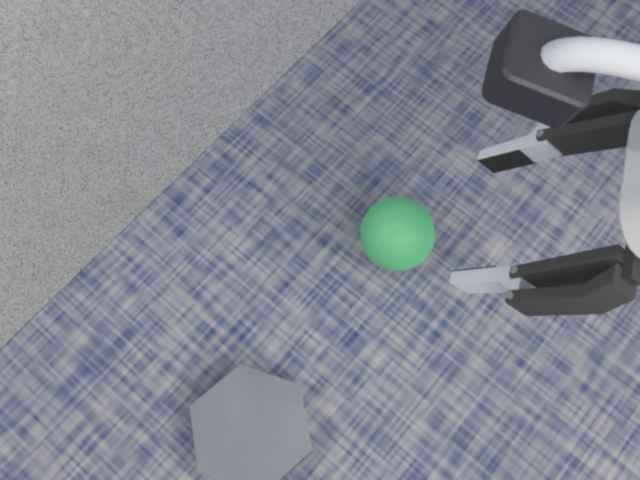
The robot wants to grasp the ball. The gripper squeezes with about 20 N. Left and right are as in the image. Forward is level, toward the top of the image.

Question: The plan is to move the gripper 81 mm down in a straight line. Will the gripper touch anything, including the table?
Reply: Yes.
